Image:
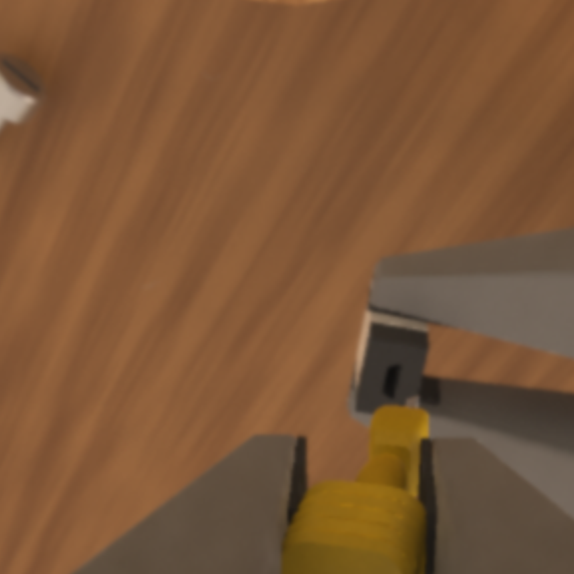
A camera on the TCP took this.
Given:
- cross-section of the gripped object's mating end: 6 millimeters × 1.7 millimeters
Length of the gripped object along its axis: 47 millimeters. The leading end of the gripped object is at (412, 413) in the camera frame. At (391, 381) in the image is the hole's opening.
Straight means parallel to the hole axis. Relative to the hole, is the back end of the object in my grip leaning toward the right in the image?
No
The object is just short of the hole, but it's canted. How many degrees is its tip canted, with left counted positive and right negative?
-11°
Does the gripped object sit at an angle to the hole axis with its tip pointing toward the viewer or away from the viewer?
away
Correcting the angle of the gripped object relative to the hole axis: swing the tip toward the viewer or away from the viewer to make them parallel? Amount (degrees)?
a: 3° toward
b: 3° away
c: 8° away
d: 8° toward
a
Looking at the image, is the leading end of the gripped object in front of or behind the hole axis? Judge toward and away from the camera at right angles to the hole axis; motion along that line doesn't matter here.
in front
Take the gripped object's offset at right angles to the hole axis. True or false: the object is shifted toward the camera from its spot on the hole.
True
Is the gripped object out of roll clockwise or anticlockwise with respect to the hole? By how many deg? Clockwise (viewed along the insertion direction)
anticlockwise, 10°
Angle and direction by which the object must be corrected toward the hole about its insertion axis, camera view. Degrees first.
10° clockwise
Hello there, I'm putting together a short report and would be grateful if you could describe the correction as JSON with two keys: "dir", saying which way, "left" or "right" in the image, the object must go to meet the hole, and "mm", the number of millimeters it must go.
{"dir": "left", "mm": 3.0}
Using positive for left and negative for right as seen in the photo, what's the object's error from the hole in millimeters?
-3.0 mm
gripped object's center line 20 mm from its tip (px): (387, 481)
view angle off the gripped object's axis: 27°
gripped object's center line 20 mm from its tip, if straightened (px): (417, 489)
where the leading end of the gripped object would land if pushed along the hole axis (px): (406, 330)
